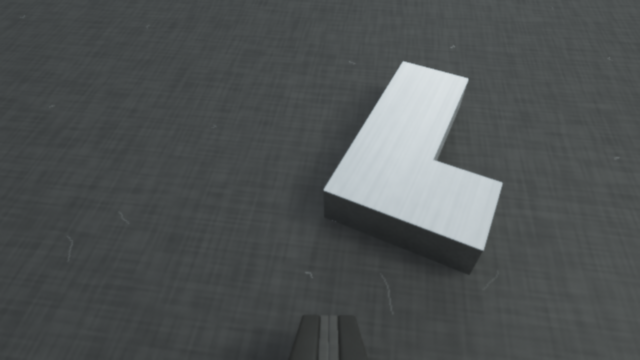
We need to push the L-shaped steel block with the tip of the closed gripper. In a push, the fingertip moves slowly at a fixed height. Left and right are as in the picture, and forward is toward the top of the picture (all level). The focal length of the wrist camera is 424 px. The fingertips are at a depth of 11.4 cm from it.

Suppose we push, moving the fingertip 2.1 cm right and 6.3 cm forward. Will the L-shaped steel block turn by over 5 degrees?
Yes

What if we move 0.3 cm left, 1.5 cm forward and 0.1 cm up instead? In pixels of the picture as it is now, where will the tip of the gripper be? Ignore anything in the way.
[318, 282]

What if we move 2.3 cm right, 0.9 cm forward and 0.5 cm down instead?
[406, 309]
